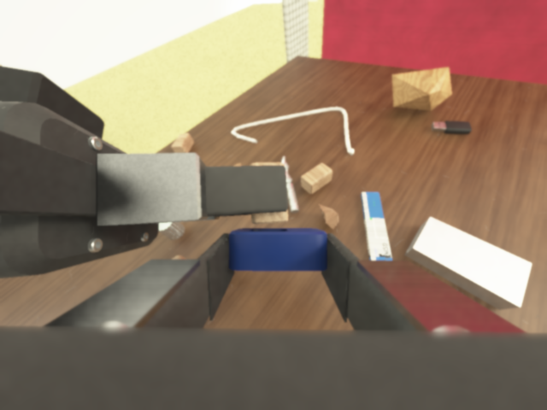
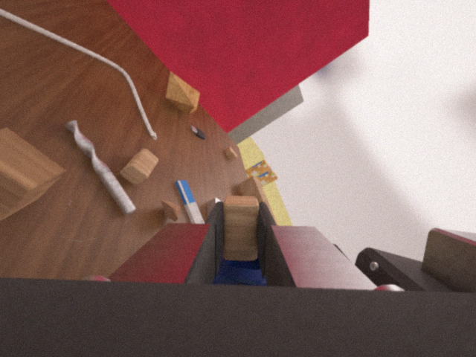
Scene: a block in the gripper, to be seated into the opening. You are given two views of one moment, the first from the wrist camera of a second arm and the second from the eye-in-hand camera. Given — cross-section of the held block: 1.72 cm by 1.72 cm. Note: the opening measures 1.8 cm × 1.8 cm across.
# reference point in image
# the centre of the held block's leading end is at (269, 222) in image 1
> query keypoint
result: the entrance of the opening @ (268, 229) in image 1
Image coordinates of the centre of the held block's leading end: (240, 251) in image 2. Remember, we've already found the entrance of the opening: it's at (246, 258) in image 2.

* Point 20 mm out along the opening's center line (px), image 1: (268, 189)
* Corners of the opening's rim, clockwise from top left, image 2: (233, 248), (263, 252), (262, 271), (225, 265)
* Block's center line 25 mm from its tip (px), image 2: (241, 206)
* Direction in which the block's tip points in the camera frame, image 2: [-0.02, 0.99, 0.13]
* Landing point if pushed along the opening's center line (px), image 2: (239, 257)
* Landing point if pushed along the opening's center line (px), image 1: (269, 229)
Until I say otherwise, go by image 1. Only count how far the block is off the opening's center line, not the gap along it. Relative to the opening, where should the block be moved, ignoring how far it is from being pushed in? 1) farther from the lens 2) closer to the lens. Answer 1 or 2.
2
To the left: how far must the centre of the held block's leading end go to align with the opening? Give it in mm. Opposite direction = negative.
0.2
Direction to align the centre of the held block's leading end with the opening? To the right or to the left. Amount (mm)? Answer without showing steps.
Left, 0.2 mm
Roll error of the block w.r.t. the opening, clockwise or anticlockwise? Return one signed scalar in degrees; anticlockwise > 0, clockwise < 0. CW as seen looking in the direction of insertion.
10
